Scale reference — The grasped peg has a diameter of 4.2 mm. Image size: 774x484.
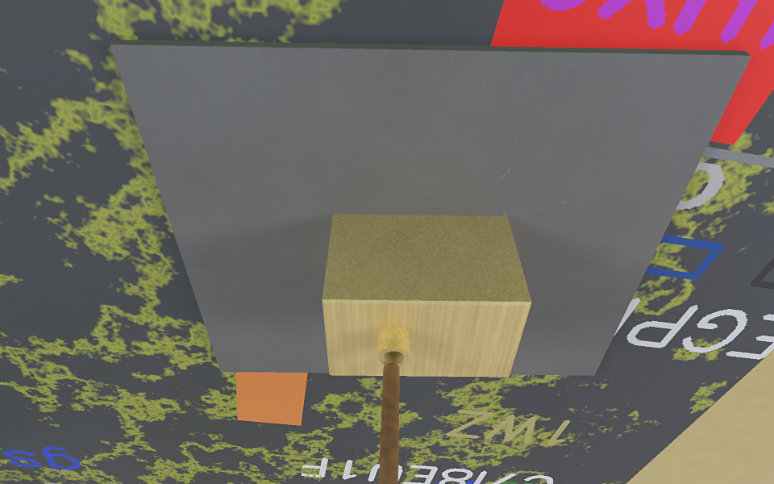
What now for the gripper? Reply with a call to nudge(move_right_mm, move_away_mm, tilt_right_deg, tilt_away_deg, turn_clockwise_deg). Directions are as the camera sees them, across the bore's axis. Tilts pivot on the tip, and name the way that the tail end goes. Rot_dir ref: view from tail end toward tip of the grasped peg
nudge(0.6, -3.5, 2, 0, 0)
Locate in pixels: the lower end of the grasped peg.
(391, 366)
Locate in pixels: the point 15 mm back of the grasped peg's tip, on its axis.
(390, 420)
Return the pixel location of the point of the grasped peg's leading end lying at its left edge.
(385, 366)
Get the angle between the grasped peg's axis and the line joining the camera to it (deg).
55
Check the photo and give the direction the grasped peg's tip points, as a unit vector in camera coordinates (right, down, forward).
[0.03, -0.66, 0.75]
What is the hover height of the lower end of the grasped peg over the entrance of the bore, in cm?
0.02
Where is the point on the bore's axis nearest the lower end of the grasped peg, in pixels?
(393, 358)
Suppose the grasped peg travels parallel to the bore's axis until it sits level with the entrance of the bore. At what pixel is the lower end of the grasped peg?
(391, 365)
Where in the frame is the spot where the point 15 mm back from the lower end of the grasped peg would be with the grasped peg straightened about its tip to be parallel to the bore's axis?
(391, 420)
